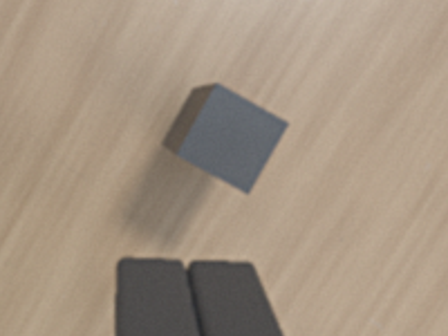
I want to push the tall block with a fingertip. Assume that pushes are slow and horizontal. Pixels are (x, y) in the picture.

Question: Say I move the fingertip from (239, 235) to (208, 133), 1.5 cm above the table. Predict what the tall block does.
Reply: It slides along with almost no turn.
